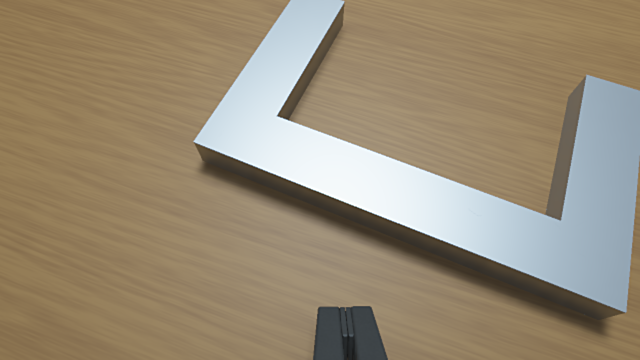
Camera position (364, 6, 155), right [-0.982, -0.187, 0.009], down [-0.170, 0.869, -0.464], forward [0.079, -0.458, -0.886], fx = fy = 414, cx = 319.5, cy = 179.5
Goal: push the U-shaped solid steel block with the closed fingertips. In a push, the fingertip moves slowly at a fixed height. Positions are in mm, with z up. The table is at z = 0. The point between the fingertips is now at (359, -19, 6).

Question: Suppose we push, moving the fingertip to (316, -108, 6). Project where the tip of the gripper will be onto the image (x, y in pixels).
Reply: (473, 128)

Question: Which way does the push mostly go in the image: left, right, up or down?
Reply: up

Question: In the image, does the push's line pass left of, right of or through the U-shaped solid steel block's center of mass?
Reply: Right of it

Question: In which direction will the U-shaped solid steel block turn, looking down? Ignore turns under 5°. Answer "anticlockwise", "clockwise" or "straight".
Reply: anticlockwise

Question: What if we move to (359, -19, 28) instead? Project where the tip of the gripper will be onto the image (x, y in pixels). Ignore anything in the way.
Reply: (349, 307)
